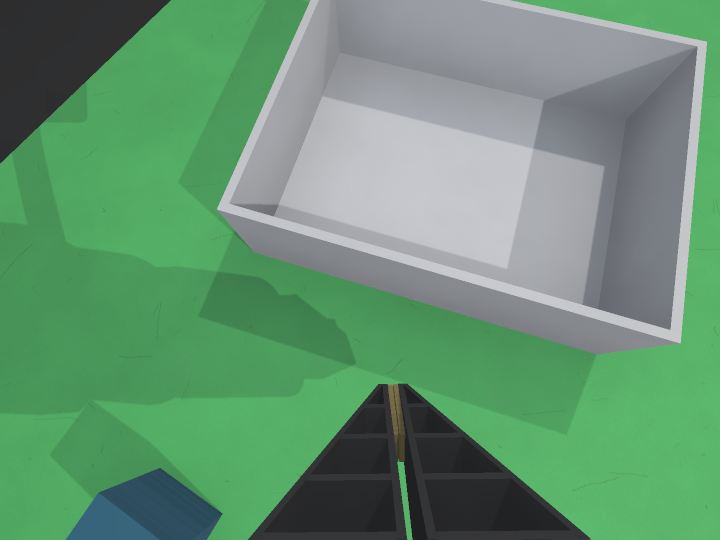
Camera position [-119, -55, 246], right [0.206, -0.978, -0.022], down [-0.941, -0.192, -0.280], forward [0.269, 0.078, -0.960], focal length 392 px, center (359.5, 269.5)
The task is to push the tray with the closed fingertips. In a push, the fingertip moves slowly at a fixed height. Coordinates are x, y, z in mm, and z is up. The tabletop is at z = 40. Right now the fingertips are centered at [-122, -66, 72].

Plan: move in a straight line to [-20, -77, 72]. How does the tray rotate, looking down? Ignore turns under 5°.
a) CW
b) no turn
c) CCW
b

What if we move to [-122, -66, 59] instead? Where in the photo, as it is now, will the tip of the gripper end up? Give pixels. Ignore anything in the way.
[391, 395]

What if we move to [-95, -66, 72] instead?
[403, 335]
